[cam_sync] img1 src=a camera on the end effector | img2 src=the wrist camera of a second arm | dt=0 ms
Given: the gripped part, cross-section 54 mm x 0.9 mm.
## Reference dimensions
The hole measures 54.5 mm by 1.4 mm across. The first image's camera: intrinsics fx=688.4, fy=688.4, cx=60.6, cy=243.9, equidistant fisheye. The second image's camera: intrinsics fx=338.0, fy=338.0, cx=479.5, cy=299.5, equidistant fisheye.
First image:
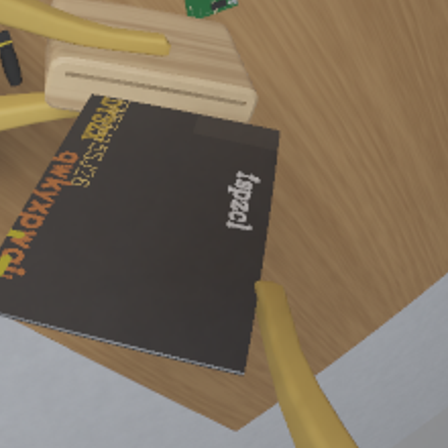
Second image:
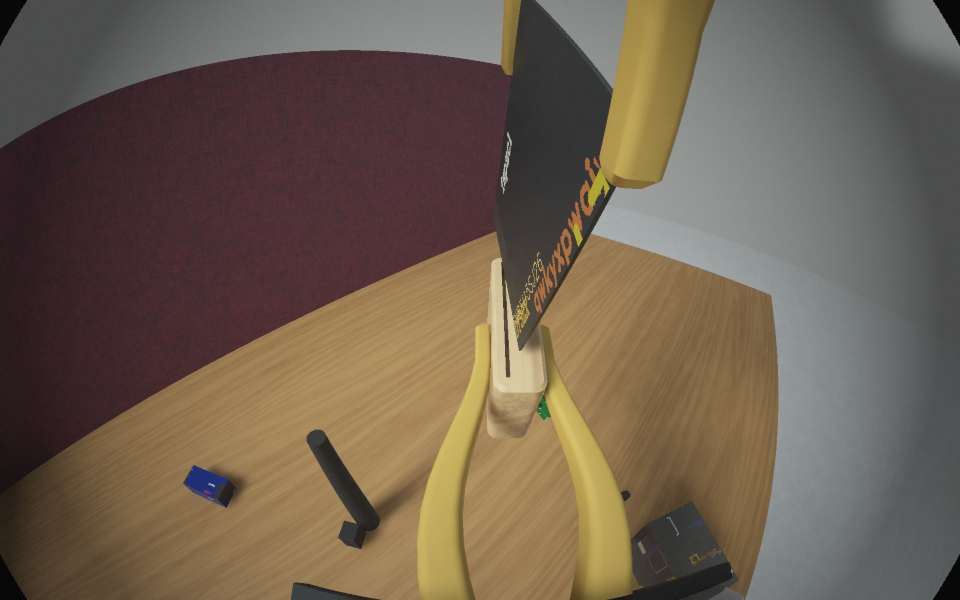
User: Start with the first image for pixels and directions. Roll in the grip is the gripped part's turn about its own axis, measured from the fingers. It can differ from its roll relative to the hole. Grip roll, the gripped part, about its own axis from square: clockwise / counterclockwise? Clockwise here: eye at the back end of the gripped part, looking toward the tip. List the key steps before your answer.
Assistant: Across its tip, its midline runs from [96, 95] to [275, 130]
Square in the fingers, that would run from [96, 93] to [274, 133]
So it's rolled about 2° counterclockwise
Final answer: counterclockwise
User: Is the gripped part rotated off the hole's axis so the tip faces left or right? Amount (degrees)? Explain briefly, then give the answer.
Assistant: Tip at [184, 112]
50 mm back along its center line: [145, 221]
If it were straight, that would be at [215, 233]
The difference has a component of 65.5 px left
At about 4.49 px/mm, that's 65.5 / 4.49 = 14.6 mm
Its back end leans asin(14.6 / 50) = 17° that way, so its tip points right
Final answer: 17° right
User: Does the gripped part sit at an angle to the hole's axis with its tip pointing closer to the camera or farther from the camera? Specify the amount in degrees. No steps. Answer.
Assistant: 7° farther
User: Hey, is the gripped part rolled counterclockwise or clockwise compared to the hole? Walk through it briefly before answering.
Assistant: Across its tip, its midline runs from [96, 95] to [275, 130]
Matched to the hole, that would run from [98, 83] to [271, 142]
So it's rolled about 9° counterclockwise
Final answer: counterclockwise
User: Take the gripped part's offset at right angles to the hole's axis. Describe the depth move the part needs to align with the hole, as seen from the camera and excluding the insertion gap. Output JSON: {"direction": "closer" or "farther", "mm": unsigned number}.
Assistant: {"direction": "closer", "mm": 2.5}
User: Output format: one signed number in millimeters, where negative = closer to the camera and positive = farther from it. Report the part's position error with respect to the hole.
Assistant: 2.5
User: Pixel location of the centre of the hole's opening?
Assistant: [158, 88]
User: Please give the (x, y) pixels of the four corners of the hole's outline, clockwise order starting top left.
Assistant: [69, 72], [243, 101], [242, 105], [68, 76]
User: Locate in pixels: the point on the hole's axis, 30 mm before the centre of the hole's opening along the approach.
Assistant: [171, 148]
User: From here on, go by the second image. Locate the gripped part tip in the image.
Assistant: [506, 277]
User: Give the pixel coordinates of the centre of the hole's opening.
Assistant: [505, 311]
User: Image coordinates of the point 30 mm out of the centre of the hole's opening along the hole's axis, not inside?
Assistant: [513, 247]
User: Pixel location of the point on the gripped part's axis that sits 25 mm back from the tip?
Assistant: [516, 237]
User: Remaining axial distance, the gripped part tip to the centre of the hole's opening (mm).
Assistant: 11.4 mm
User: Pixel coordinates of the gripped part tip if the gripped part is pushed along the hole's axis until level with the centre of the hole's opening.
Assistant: [503, 298]
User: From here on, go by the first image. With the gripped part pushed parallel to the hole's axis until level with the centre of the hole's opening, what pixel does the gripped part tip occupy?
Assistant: [179, 91]
